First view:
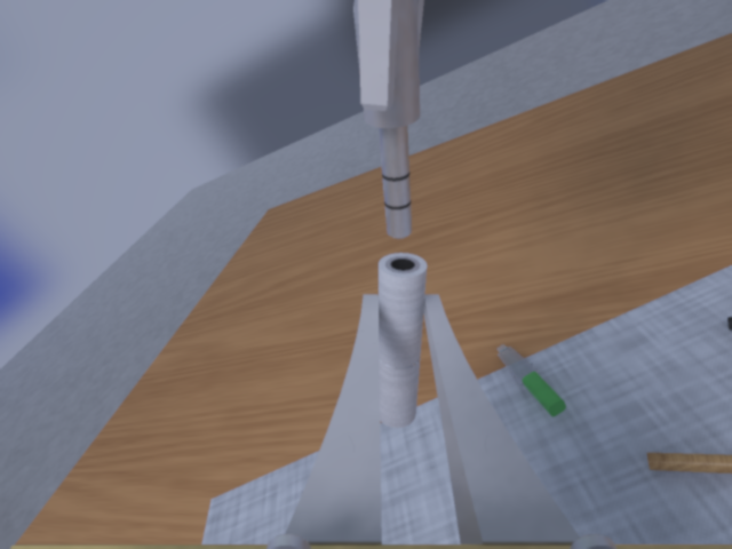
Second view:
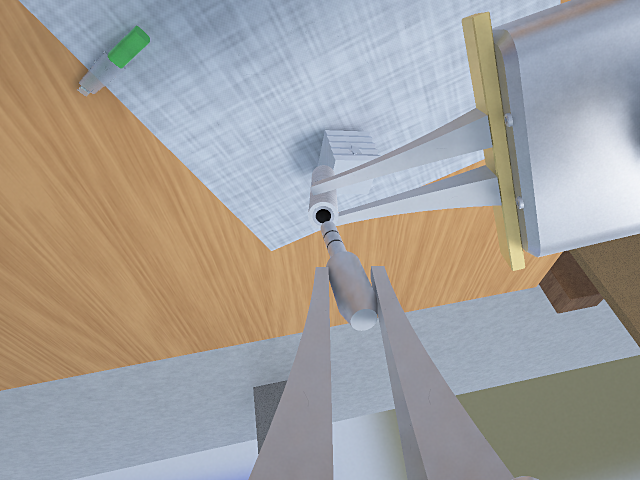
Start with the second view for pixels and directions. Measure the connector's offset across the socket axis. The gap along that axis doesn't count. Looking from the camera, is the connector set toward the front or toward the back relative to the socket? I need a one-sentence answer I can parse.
It is set toward the back.
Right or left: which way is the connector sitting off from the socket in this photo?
right
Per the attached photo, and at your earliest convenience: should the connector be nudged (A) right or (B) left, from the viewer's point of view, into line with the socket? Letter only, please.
B
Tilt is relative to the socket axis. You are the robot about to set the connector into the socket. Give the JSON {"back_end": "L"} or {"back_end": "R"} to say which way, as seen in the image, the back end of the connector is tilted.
{"back_end": "R"}
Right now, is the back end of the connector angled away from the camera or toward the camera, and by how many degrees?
Away from the camera, 2 degrees
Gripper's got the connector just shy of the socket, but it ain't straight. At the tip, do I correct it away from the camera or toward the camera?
Away
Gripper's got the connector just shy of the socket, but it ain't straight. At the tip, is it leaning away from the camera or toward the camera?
Toward
